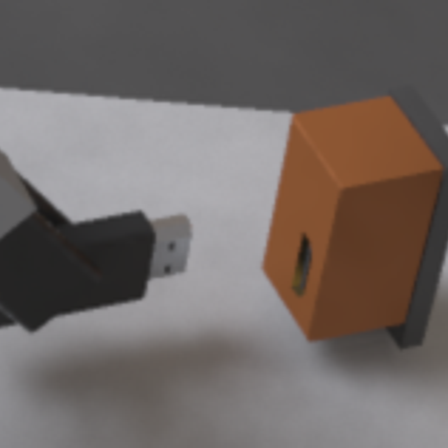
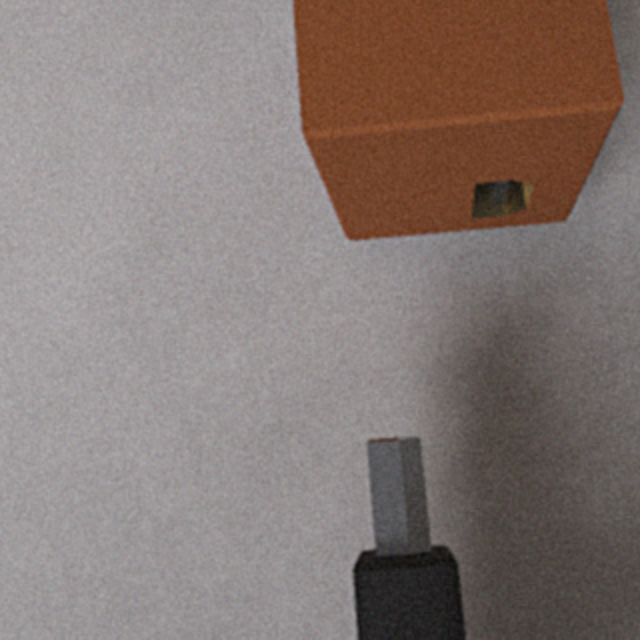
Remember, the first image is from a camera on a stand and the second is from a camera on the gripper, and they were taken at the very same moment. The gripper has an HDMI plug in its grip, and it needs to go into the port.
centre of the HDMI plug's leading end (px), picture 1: (184, 246)
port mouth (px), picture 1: (302, 267)
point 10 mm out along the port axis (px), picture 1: (256, 276)
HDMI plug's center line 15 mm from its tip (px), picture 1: (115, 260)
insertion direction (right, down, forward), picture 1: [0.95, -0.21, 0.24]
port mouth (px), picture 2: (501, 199)
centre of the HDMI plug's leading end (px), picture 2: (393, 440)
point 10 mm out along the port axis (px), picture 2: (515, 308)
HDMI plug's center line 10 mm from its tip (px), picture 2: (405, 565)
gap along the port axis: 20 mm
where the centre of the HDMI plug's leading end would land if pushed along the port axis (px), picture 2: (373, 210)
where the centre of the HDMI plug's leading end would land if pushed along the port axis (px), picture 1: (277, 228)
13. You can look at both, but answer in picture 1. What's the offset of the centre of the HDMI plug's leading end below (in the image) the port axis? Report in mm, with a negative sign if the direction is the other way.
-9
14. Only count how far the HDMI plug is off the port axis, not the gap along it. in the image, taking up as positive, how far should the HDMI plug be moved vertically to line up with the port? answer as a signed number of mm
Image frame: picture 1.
-9 mm
